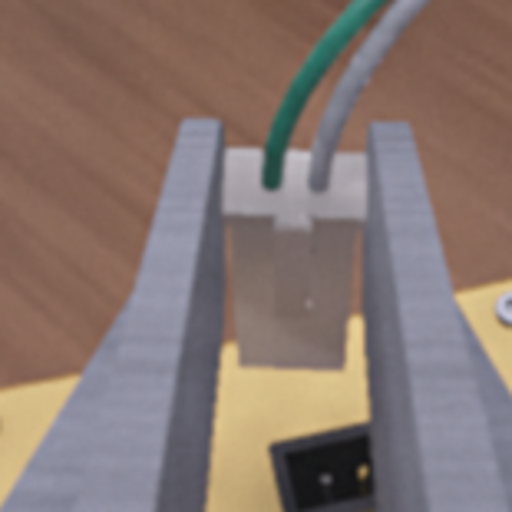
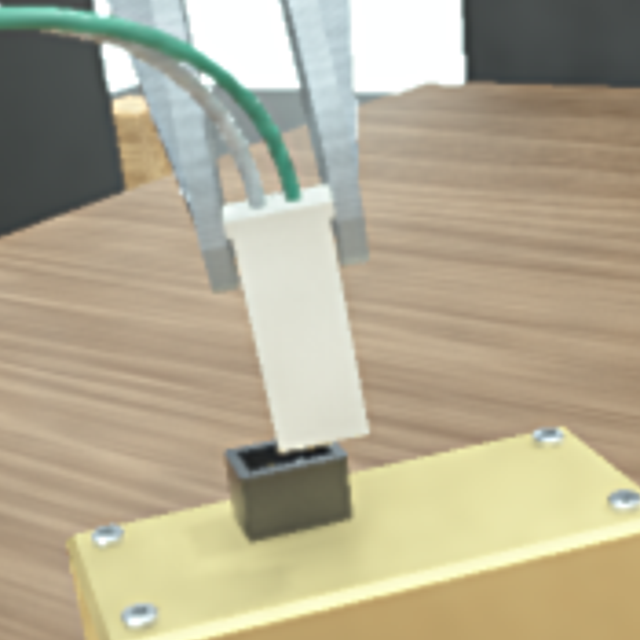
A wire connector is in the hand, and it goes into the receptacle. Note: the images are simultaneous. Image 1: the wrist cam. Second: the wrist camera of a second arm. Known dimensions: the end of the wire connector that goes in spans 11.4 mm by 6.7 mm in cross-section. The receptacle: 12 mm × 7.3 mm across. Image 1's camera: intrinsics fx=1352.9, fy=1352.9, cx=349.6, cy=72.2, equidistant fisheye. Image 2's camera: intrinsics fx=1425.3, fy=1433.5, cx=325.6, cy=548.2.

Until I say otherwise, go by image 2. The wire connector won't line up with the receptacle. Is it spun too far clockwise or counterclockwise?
It's spun 14° too far clockwise.
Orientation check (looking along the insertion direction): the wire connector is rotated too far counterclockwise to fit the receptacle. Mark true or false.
False
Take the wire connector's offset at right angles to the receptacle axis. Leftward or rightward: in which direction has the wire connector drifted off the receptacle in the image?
Rightward
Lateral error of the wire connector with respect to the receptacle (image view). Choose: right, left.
Right
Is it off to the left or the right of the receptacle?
right
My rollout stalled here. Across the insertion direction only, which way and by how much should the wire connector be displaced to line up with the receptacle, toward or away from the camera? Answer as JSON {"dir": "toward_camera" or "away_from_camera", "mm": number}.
{"dir": "away_from_camera", "mm": 12}
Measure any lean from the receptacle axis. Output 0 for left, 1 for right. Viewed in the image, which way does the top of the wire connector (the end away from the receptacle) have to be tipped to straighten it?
1
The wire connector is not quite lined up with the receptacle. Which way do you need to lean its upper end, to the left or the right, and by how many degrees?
To the right, 5°
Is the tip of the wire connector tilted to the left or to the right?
The tip is tilted to the right.
